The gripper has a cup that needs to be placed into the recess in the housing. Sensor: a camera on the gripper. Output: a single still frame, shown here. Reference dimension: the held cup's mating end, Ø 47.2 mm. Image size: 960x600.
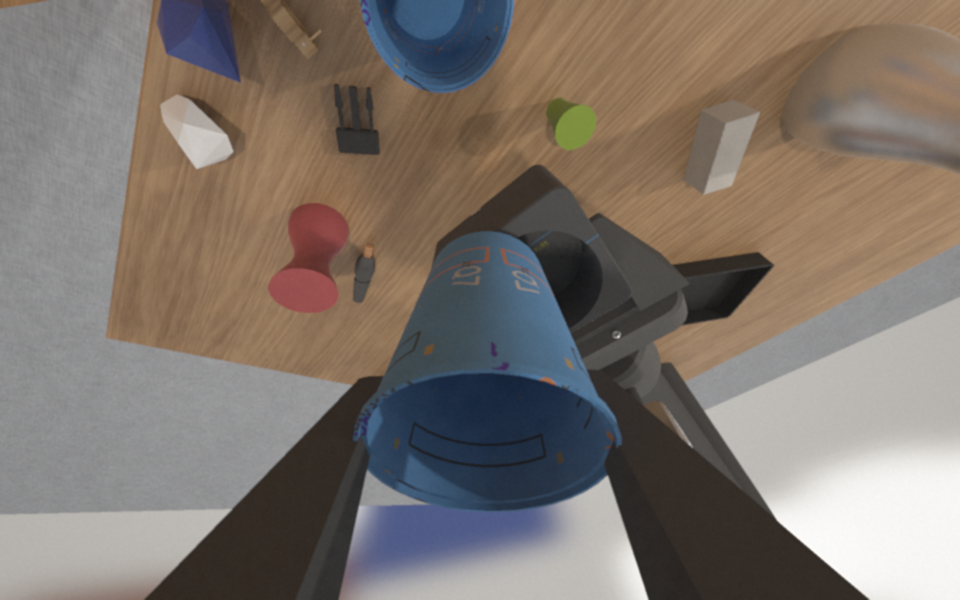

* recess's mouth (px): [540, 289]
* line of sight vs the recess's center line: 32°
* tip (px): [486, 282]

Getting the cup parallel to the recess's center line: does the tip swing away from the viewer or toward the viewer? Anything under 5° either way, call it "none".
none

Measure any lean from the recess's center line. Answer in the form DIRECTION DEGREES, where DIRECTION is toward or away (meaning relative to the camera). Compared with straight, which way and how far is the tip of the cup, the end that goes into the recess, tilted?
toward 4
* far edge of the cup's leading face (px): [498, 323]

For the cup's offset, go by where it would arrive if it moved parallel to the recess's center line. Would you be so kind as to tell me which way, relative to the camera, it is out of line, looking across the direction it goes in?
Toward the camera

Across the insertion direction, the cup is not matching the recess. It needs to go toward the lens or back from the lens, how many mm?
Back from the lens, 11.6 mm.
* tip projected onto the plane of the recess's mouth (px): [485, 278]
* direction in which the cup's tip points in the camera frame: [0.04, -0.59, 0.80]
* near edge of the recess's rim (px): [529, 232]

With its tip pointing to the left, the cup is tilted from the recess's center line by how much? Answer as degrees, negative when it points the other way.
-4

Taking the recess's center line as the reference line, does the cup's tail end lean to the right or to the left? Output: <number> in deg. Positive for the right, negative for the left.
-4
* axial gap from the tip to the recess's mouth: 3.6 mm

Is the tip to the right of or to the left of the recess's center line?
left

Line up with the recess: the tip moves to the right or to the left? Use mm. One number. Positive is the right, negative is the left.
22.0
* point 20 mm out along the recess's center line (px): [549, 315]
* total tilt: 5°
